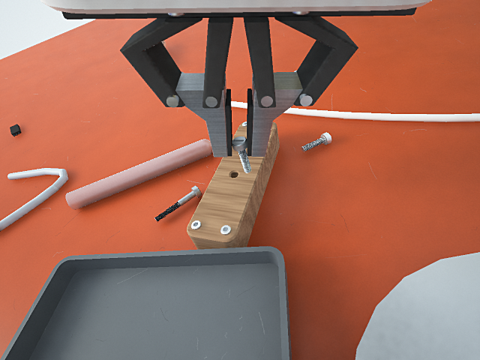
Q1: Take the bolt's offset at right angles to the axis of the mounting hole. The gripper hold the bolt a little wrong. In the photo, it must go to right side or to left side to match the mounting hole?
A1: Left side

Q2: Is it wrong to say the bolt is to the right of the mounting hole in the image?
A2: No

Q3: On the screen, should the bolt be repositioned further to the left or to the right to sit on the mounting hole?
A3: It should be repositioned further to the left.

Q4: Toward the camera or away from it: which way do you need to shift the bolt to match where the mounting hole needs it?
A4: Away
